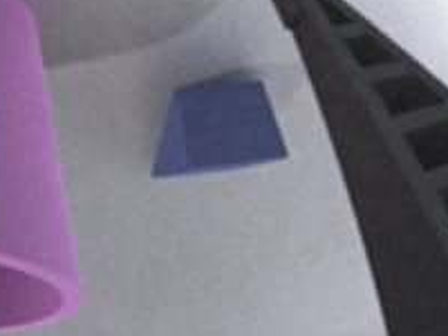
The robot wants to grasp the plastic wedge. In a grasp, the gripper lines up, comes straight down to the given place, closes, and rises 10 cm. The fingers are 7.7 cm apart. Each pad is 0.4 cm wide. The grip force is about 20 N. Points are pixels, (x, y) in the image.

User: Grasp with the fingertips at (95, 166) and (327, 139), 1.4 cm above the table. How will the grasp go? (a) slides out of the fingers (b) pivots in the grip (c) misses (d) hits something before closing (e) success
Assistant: e
